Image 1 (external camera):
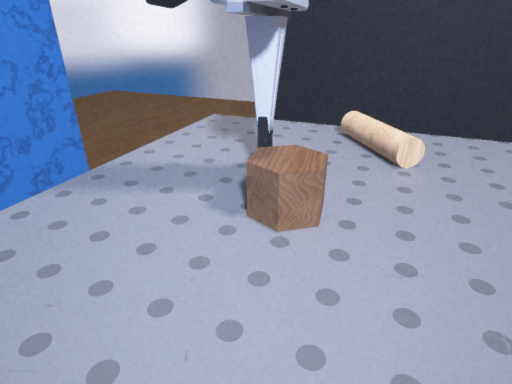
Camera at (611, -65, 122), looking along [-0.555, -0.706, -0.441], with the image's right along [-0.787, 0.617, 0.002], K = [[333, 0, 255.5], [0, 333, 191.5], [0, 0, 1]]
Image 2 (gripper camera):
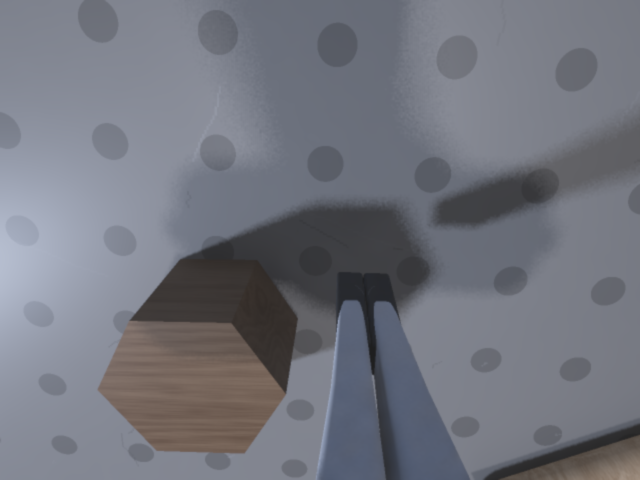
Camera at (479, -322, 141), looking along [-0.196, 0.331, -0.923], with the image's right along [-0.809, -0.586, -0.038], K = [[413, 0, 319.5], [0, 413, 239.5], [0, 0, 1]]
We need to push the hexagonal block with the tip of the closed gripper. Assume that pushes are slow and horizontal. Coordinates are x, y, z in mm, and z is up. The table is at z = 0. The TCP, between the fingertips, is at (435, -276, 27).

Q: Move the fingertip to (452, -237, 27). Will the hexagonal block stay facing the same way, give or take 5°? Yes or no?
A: Yes
